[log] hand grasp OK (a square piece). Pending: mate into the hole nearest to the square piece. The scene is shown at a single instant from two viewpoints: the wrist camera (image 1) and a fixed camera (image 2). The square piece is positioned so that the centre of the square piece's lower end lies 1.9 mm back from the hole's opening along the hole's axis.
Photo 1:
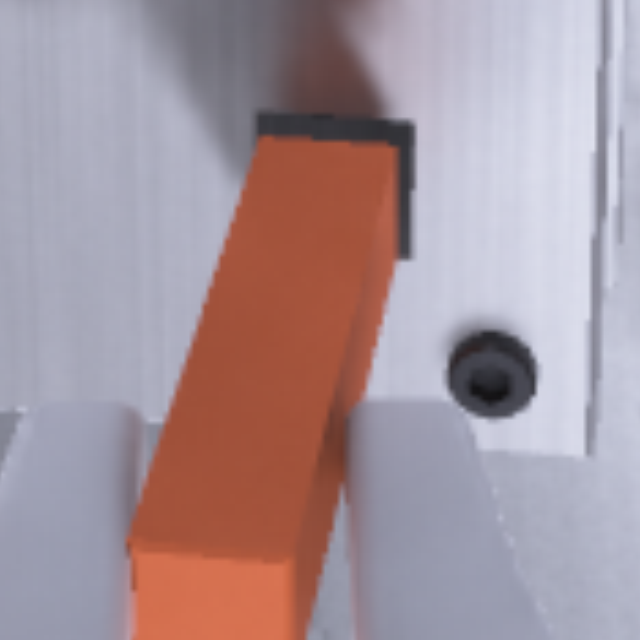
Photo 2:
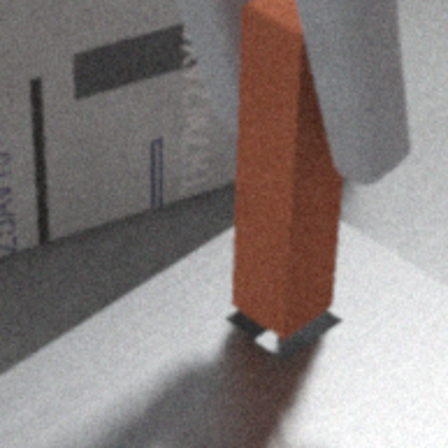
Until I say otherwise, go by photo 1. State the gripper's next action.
It's lined up and straight, so push it straight in.
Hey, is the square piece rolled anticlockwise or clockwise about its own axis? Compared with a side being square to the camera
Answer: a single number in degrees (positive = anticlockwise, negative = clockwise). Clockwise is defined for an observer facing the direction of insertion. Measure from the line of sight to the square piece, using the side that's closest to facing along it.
14
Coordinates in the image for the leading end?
[329, 197]
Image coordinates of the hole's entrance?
[333, 186]
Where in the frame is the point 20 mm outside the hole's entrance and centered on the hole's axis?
[275, 394]
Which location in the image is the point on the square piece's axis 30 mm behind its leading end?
[233, 534]
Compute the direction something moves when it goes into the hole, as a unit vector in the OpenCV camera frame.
[0.15, -0.36, 0.92]
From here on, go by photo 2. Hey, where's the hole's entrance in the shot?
[284, 319]
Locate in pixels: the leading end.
[282, 307]
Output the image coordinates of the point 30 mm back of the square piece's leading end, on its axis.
[296, 62]
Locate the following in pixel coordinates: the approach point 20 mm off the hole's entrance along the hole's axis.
[293, 164]
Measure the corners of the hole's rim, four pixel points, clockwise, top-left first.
[226, 319], [282, 281], [341, 320], [285, 359]
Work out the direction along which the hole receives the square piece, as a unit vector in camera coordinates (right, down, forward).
[0.00, 0.71, 0.71]
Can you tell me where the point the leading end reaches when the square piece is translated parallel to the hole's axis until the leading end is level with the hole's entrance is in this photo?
[281, 321]
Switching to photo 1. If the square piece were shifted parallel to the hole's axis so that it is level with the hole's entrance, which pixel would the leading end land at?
[334, 179]
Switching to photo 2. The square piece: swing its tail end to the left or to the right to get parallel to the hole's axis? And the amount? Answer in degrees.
0 deg
